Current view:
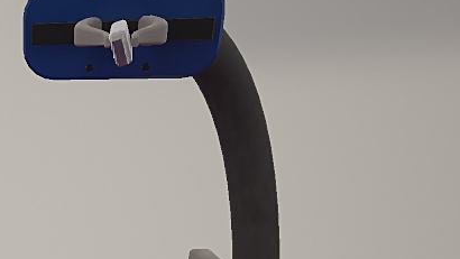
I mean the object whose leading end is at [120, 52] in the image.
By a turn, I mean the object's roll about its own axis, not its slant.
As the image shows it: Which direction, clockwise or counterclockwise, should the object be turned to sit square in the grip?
clockwise
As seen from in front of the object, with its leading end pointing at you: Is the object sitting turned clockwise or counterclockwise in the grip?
counterclockwise
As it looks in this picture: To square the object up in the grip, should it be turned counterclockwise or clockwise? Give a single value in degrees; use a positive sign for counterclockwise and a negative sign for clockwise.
-18
